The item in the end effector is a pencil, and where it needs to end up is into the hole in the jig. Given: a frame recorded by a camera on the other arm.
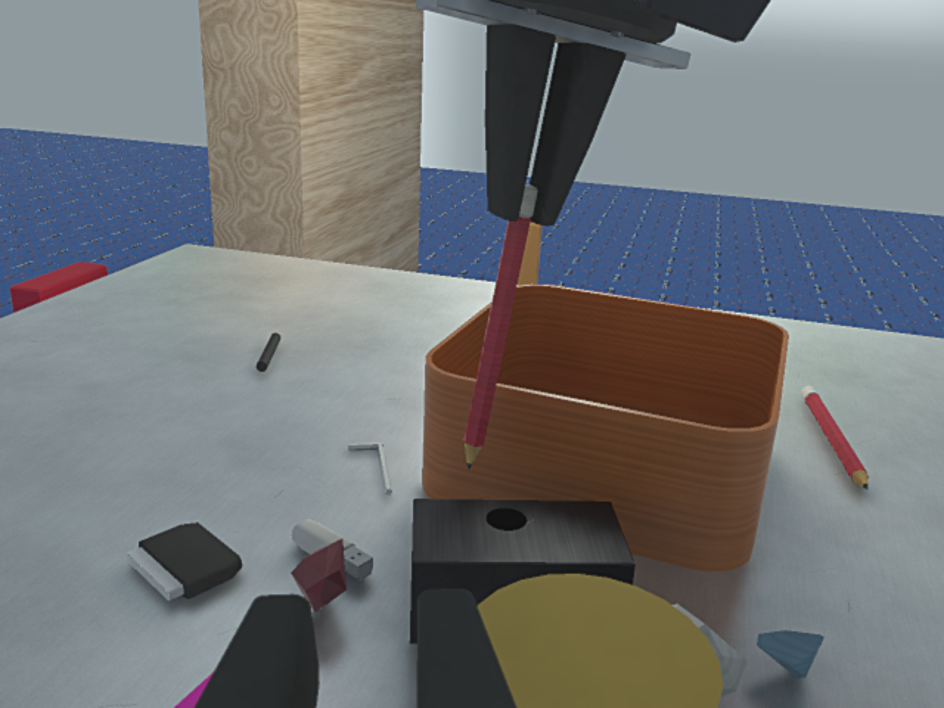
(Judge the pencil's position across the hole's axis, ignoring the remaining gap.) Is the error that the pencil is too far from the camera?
Yes
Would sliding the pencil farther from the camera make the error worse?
Yes
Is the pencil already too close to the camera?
No
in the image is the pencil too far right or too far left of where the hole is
too far left
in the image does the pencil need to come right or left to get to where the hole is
right
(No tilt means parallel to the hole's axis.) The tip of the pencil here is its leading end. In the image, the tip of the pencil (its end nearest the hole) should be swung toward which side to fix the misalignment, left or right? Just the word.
right
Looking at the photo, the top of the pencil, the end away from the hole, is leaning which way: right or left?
right
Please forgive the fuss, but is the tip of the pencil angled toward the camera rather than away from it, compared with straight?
Yes
